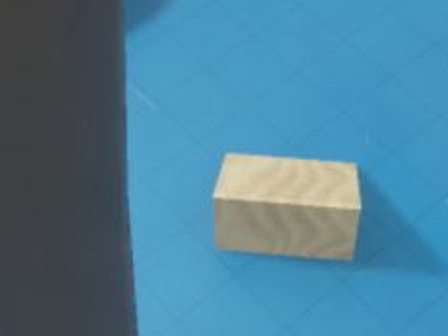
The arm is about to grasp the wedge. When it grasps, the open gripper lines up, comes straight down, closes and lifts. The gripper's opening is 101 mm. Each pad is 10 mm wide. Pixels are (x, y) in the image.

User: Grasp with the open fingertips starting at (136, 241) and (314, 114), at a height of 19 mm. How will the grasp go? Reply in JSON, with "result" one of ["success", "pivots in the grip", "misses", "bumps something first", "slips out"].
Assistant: {"result": "slips out"}
